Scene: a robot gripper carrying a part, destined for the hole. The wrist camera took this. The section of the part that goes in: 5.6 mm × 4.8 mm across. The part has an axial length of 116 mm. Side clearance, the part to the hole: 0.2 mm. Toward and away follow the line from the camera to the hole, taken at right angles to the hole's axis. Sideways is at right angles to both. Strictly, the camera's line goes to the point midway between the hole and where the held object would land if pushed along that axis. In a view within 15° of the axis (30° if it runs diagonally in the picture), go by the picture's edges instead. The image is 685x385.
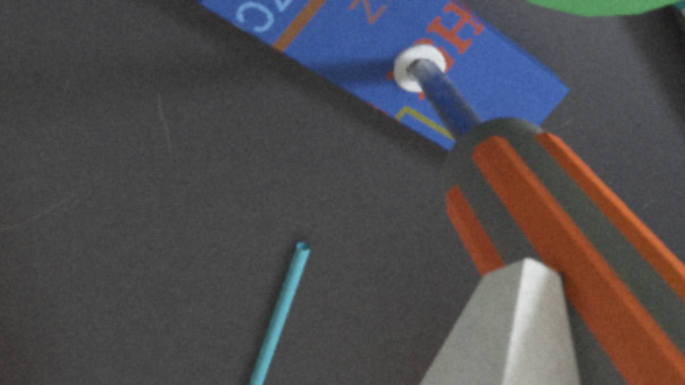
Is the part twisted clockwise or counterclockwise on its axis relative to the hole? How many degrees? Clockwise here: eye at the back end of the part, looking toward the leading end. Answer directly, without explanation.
0°

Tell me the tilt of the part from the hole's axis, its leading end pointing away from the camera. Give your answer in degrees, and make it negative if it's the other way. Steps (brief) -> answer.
Leading end at (425, 71)
50 mm back along its center line: (502, 176)
If it were straight, that would be at (516, 221)
The difference has a component of 42.7 px closer to the camera
At about 5.13 px/mm, that's 42.7 / 5.13 = 8.3 mm
Its back end leans asin(8.3 / 50) = 10° that way, so its leading end points farther from the camera
Final answer: 10

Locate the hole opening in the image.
(420, 70)

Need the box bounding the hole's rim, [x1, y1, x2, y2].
[406, 58, 434, 82]

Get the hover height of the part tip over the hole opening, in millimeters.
1.7

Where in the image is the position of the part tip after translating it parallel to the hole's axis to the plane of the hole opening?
(423, 67)

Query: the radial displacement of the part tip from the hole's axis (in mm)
0.7
